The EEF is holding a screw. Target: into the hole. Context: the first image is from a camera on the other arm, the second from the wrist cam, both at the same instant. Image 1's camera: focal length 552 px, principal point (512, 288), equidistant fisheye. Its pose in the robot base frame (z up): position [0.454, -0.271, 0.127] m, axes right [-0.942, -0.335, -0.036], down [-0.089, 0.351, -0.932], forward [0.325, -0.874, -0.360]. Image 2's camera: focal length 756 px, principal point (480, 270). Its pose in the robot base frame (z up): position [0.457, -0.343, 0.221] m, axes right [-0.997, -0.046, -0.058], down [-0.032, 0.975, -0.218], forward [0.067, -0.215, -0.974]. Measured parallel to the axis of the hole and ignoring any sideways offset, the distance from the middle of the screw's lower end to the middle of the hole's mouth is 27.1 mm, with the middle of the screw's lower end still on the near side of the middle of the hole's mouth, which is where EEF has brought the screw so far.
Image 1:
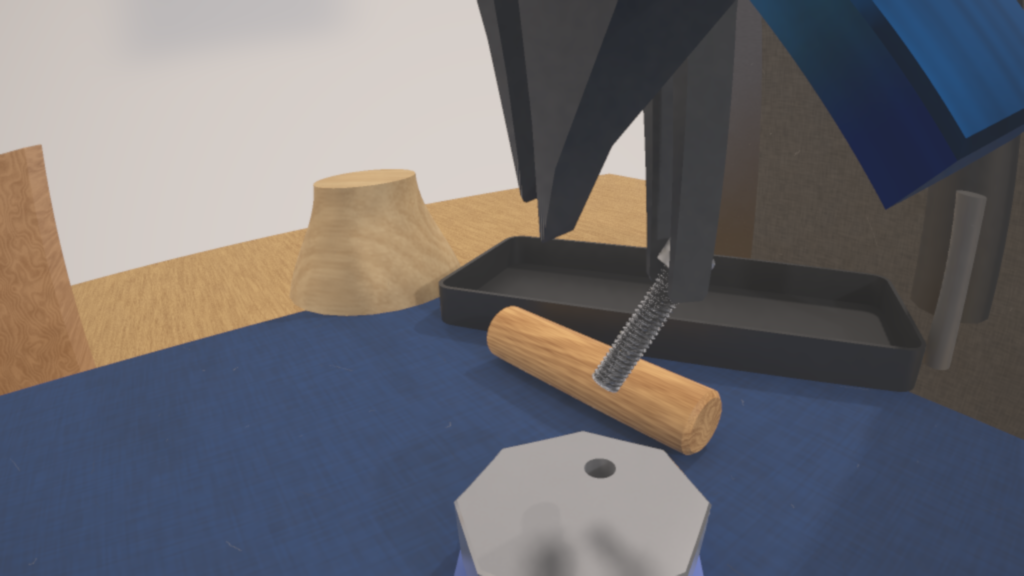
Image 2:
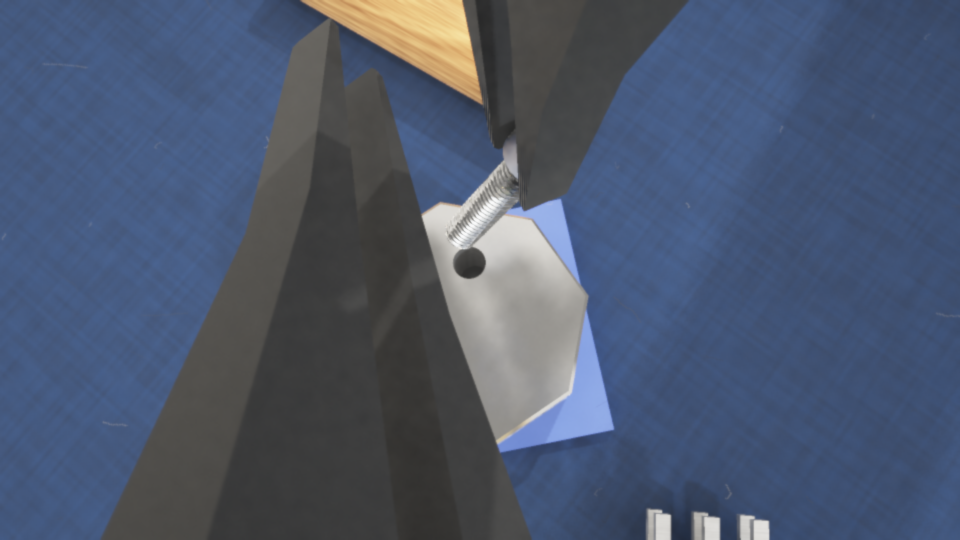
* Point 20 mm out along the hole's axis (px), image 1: (603, 407)
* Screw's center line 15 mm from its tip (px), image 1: (638, 334)
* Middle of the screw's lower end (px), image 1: (604, 383)
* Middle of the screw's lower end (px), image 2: (460, 234)
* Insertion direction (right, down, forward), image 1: [0.04, 0.93, 0.36]
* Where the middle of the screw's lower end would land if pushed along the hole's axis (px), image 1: (599, 467)
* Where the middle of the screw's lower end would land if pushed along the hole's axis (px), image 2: (468, 261)
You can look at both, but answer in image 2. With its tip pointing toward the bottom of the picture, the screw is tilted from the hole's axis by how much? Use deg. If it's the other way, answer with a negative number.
12
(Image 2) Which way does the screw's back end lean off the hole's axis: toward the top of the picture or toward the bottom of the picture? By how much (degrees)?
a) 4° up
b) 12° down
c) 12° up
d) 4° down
c
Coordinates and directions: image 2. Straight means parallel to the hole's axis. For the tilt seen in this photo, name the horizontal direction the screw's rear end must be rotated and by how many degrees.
Left, 29°
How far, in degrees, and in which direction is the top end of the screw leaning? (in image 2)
29° to the right
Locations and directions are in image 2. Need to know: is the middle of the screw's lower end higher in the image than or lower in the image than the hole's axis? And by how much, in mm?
0.3 mm higher
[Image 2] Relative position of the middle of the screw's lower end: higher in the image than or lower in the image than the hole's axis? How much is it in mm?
0.3 mm higher
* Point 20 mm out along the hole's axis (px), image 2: (463, 243)
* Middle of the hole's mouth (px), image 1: (600, 468)
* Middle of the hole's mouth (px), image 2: (469, 262)
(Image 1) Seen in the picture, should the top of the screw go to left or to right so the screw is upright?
left
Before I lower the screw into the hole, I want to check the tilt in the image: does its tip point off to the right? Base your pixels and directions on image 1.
No
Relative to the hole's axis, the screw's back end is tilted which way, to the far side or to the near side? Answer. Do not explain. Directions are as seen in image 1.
Far side
